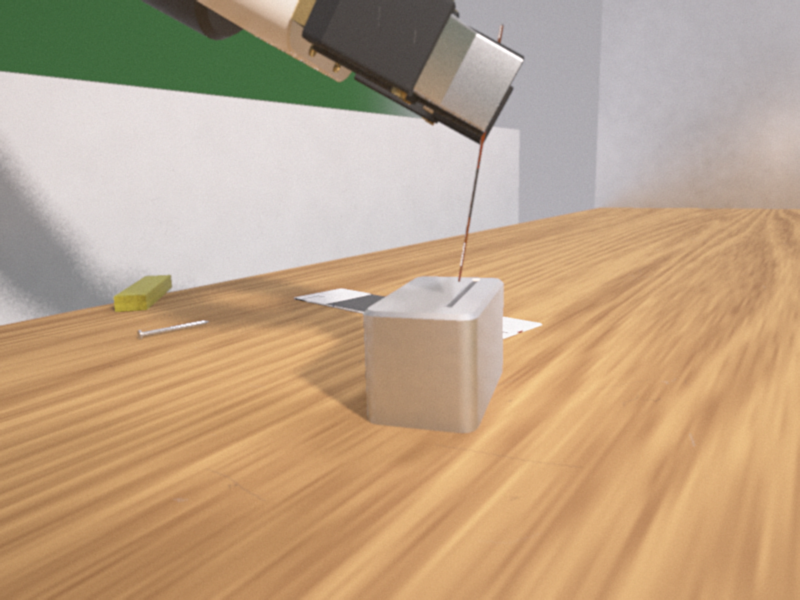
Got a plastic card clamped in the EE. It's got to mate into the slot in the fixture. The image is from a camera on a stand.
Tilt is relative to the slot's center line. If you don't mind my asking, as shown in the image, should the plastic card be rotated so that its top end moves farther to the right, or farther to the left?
Its top end should move 9° farther to the left.
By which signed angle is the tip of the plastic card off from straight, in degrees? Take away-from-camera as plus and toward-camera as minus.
+13°
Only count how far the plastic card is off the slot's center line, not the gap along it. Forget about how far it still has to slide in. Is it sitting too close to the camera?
No
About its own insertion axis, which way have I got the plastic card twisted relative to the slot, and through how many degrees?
Counterclockwise, through 9 degrees.
